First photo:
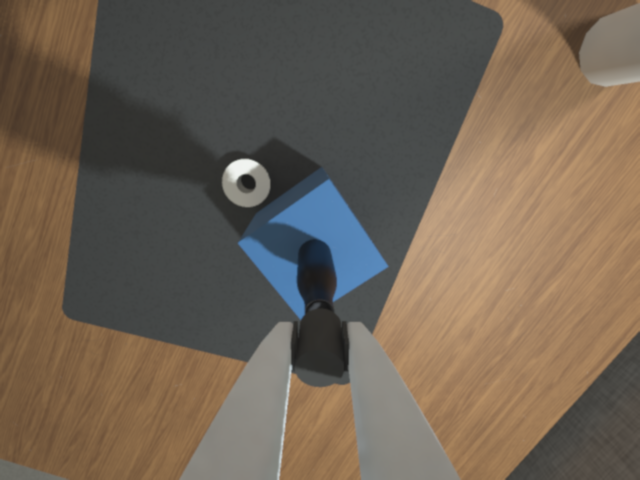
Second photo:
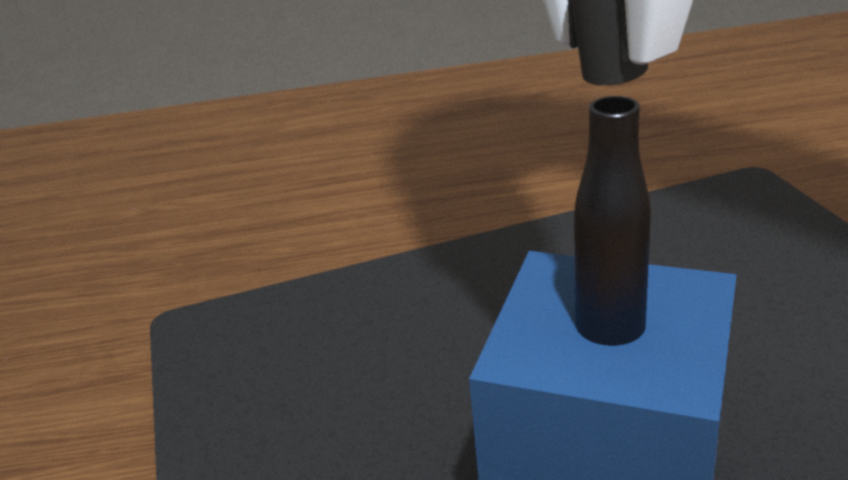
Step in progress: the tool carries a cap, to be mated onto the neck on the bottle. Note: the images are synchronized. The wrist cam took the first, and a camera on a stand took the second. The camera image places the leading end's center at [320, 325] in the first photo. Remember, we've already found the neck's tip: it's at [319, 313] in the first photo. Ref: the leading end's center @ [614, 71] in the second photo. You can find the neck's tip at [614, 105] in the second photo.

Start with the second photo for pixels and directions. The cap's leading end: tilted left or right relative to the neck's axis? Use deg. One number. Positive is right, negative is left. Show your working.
Leading end at [614, 71]
20 mm back along its center line: [608, 15]
If it were straight, that would be at [615, 14]
The difference has a component of 7.9 px left
At about 3.1 px/mm, that's 7.9 / 3.1 = 2.5 mm
Its back end leans asin(2.5 / 20) = 7° that way, so its leading end points right
So: 7
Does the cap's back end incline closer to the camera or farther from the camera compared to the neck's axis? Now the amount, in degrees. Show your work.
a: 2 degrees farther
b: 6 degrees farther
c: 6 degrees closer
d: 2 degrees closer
If it were straight, the cap would be seen about 68° from end-on
It's seen about 66° from end-on
Its back end leans 68 - 66 = 2° closer to the camera, so its leading end points farther from the camera
So: d
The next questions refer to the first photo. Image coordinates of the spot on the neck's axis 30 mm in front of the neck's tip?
[322, 345]
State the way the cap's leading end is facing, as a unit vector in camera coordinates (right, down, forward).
[0.02, -0.41, 0.91]
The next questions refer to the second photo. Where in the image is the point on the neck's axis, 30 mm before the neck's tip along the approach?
[615, 21]
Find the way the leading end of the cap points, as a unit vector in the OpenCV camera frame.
[0.23, 0.82, 0.53]
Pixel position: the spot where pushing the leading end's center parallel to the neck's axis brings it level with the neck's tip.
[614, 105]
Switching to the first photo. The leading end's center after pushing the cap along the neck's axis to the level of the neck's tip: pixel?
[319, 313]
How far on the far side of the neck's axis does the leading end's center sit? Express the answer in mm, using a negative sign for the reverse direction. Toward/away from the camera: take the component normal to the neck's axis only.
0.0
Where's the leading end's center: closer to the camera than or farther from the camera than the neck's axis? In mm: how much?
0.0 mm
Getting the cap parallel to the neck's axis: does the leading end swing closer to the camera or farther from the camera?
Farther
